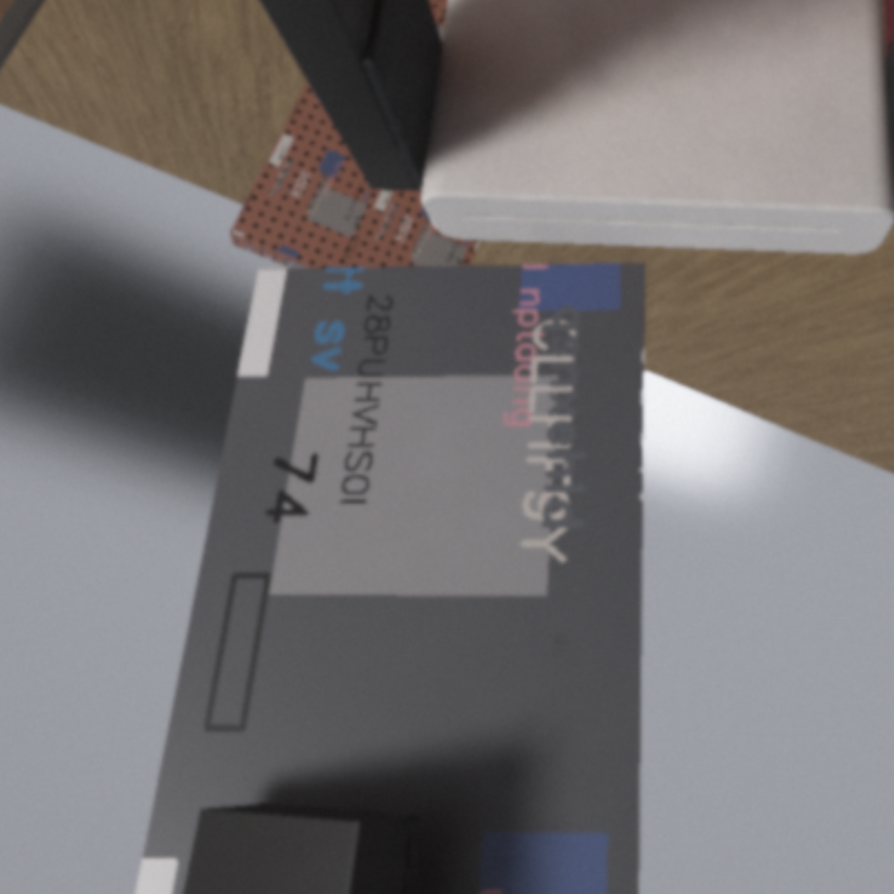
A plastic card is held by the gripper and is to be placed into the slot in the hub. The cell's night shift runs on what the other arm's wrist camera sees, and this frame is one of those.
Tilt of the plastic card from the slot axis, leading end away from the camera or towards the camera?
Away
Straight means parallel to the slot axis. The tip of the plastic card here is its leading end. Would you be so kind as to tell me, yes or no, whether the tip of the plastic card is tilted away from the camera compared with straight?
Yes
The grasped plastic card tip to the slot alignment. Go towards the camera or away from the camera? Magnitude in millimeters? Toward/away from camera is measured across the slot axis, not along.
Away, 0.2 mm
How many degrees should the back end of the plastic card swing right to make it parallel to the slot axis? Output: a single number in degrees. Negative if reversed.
-1
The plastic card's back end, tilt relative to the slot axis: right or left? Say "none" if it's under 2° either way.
none
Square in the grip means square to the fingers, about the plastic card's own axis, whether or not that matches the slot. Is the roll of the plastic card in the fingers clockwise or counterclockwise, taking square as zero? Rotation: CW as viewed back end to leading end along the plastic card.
Clockwise
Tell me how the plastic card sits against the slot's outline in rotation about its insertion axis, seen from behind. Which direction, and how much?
Counterclockwise, 4 degrees
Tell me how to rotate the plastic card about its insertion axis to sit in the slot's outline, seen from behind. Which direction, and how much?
Clockwise, 4 degrees
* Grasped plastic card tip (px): (450, 266)
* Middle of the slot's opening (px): (651, 222)
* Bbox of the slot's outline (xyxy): [470, 214, 832, 231]
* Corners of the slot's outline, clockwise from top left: (470, 214), (832, 227), (830, 231), (472, 217)
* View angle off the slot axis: 67°
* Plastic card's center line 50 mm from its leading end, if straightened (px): (404, 658)
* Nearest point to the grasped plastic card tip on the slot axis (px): (648, 281)
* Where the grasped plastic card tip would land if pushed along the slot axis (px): (457, 206)
